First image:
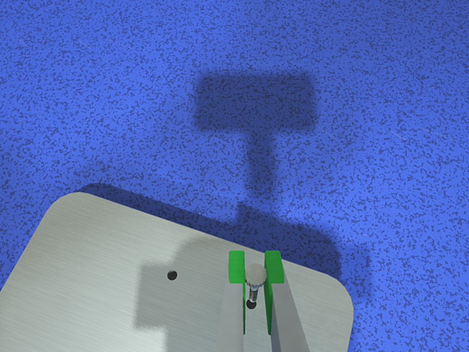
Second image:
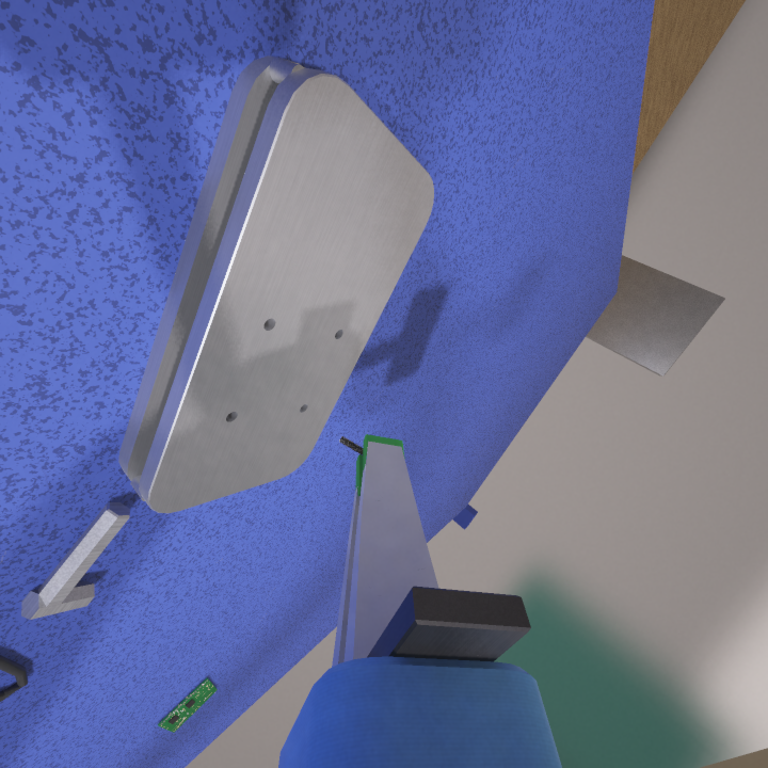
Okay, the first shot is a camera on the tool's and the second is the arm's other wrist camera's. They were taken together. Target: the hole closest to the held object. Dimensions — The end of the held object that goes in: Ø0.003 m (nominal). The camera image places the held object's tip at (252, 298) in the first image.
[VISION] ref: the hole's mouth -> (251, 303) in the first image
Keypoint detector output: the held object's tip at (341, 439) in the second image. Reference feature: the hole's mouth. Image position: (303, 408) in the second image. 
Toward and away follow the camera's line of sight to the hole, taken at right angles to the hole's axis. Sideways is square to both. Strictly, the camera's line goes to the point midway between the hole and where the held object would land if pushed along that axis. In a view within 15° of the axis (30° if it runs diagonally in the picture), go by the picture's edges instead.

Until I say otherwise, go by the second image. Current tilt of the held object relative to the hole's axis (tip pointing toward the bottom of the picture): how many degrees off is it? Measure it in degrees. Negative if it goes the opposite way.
10
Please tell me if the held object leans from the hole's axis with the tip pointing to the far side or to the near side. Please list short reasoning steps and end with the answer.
If it were straight, the held object would be seen about 66° from end-on
It's seen about 75° from end-on
Its back end leans 75 - 66 = 9° to the far side, so its tip points to the near side
Answer: Near side
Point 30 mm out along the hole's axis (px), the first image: (253, 299)
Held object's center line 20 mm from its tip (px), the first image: (255, 279)
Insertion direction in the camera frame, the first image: [0.01, 0.40, 0.92]
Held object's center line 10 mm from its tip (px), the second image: (361, 451)
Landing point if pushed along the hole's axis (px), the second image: (305, 407)
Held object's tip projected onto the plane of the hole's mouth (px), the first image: (251, 301)
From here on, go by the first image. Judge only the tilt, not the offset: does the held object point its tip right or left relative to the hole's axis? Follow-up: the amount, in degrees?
0 deg
